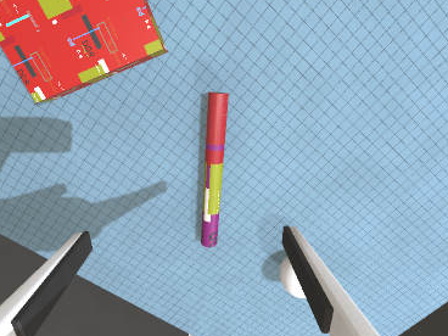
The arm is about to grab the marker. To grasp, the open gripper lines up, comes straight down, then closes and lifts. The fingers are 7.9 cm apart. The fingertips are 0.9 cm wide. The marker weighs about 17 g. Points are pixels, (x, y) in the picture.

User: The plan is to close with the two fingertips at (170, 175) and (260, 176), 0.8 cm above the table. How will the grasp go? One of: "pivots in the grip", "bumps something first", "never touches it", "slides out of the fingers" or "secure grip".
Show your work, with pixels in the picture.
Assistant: Way in: clear.
The fingers overlap it by 0.8 cm from their tips.
Width at the pads: 1.5 cm
Once gripped, the pads press on it about 5° from head-on.
Weight: about 17 g
Center of mass: (213, 175), 0.1 cm horizontally from the middle of where it's gripped
The pads can hold that.
Answer: secure grip
